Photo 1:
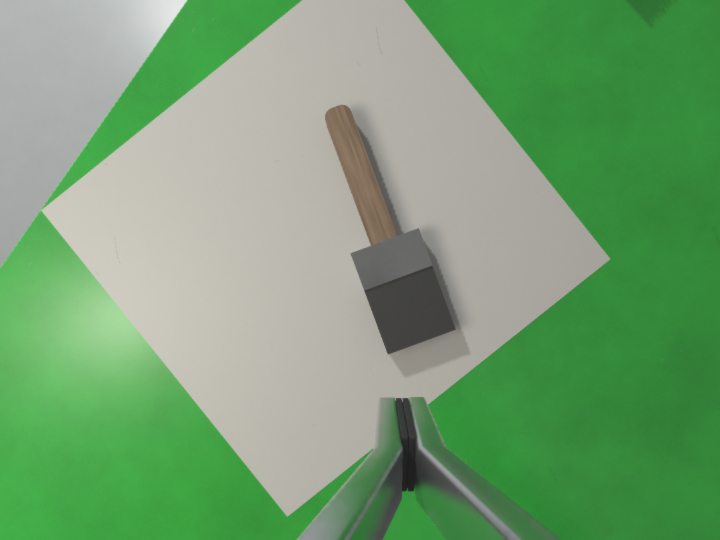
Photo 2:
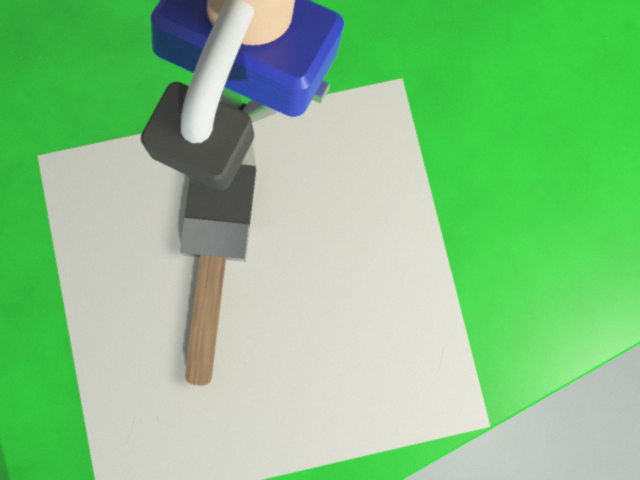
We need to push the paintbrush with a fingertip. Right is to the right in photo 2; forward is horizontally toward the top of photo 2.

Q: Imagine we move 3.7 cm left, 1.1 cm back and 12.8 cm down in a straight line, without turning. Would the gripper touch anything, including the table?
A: No.
